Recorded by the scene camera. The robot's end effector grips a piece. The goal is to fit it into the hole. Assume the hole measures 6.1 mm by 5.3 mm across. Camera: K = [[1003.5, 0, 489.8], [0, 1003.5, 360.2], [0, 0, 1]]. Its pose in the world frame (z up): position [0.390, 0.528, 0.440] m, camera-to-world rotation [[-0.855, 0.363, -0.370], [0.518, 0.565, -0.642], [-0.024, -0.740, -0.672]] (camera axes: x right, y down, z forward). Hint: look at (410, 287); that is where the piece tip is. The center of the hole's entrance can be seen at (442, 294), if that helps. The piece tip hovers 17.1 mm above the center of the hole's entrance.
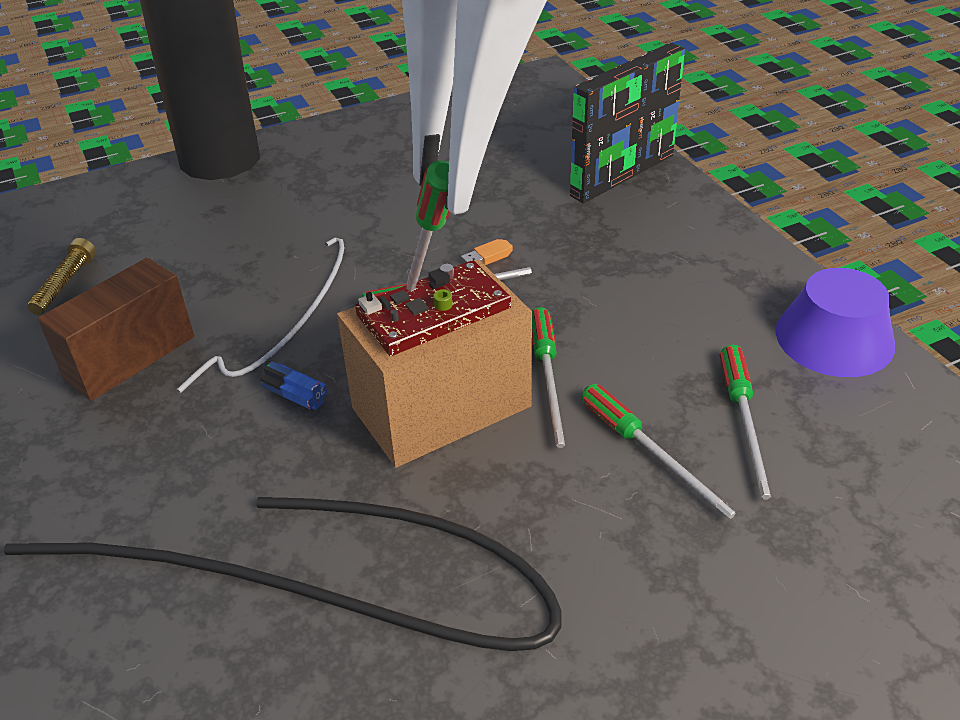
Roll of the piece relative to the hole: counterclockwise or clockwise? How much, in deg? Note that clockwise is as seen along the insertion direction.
Can't tell exactly from this view: probably between 23° clockwise and 17° counterclockwise. I'd look again from closer, or from another side.

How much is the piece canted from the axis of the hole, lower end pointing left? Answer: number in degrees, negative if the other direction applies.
9

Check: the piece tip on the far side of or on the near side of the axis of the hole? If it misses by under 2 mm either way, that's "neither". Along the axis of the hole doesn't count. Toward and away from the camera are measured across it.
Near side

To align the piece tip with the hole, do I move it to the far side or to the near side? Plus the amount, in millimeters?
Far side, 13 mm

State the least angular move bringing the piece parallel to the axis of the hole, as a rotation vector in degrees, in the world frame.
[30, -4, 0]

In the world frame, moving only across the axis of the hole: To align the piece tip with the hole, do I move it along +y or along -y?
-y

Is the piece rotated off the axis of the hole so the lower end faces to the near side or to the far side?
Far side

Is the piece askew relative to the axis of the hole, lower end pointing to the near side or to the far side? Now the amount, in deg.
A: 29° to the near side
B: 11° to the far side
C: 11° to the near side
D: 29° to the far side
D

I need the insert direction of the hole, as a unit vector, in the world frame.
[0.00, 0.00, -1.00]

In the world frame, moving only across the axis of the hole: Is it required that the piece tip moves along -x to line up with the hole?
Yes

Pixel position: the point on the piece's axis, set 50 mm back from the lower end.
(422, 246)

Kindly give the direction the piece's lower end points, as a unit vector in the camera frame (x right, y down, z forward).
[-0.19, 0.33, 0.92]

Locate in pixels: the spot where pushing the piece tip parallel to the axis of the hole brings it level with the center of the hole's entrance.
(412, 311)

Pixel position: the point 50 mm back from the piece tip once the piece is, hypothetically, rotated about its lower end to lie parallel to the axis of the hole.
(402, 208)
